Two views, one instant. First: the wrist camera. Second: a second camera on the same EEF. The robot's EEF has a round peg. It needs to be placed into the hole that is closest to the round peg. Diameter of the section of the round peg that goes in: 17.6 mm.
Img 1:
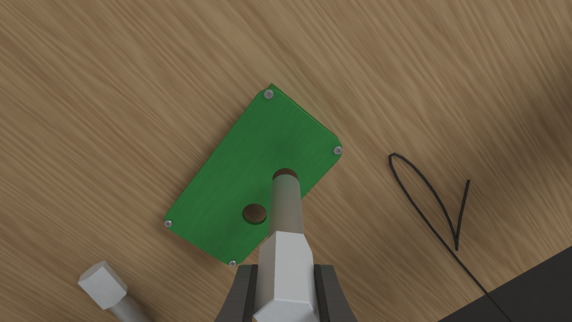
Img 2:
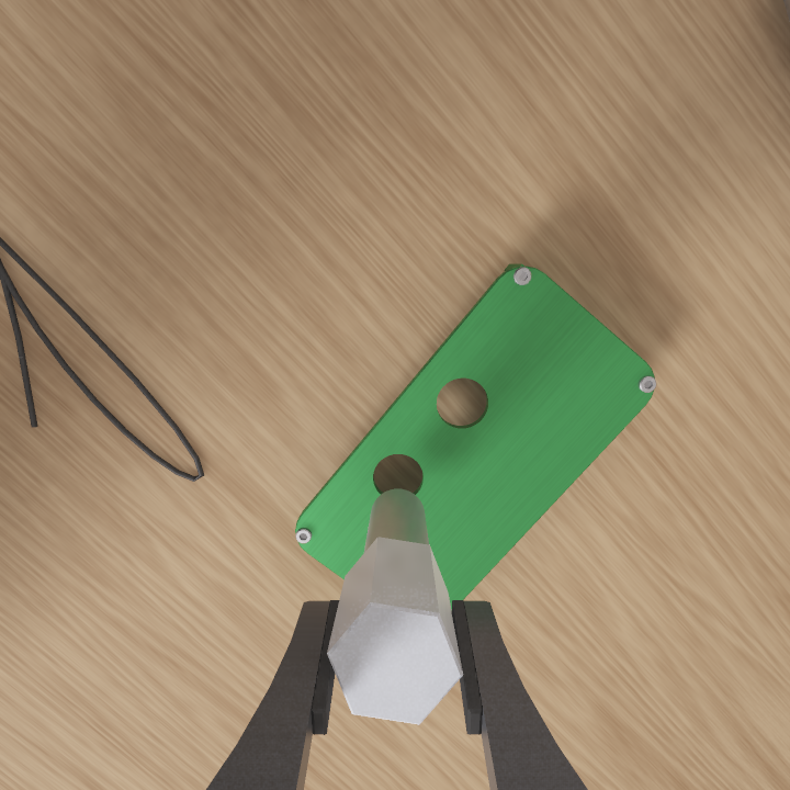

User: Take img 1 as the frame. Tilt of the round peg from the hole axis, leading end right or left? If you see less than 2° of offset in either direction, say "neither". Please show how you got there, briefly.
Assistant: Leading end at (285, 186)
50 mm back along its center line: (286, 246)
If it were straight, that would be at (285, 235)
The difference has a component of 0.8 px right
At about 2.17 px/mm, that's 0.8 / 2.17 = 0.4 mm
Its back end leans asin(0.4 / 50) = 0° that way
Answer: neither

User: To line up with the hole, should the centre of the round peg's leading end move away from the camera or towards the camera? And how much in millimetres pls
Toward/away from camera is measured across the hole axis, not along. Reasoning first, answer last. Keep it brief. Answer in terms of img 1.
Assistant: Img 1: leading end at (285, 186), hole at (285, 180)
Img 2: leading end at (397, 515), hole at (398, 477)
Let g be the gap along the axis, d the offset away from img 1's camera, and s the offset to the right in img 1
s ≈ 0.1 mm
In img 1 it looks 3.9 mm out along the axis: 0.43 g + 0.9 d = 3.9
In img 2 it looks 12.0 mm out along the axis: 0.36 g - 0.93 d - 0.01 s = 12.0
Solving: g = 19.9 mm, d = -5.2 mm
Answer: Away, 5.2 mm

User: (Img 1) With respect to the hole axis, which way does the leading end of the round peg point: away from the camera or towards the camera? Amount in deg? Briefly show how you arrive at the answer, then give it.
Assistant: Leading end at (285, 186)
50 mm back along its center line: (286, 246)
If it were straight, that would be at (285, 235)
The difference has a component of 11.2 px away from the camera
At about 1.8 px/mm, that's 11.2 / 1.8 = 6.2 mm
Its back end leans asin(6.2 / 50) = 7° that way, so its leading end points towards the camera
Answer: Towards, 7°
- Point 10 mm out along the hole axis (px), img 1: (285, 186)
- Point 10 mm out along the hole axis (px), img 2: (398, 488)
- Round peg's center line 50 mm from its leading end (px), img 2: (396, 580)
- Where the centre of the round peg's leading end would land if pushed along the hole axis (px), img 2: (397, 491)
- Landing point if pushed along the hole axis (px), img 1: (285, 173)
